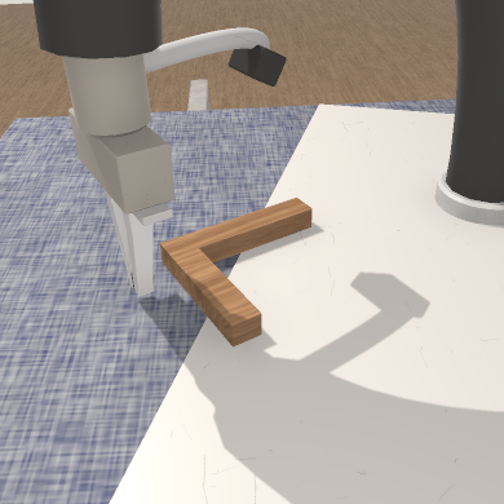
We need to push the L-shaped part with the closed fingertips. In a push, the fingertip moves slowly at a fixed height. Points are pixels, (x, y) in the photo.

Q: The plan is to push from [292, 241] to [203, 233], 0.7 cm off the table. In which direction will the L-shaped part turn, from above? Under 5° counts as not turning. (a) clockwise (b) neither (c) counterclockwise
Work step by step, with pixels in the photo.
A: In the photo, it goes mostly left.
The center of mass is at [229, 256]. Projected to the push's height, it's at [230, 260].
The push's line passes above the center of mass.
Pushing left, above the center of mass, turns it counterclockwise.
Answer: c
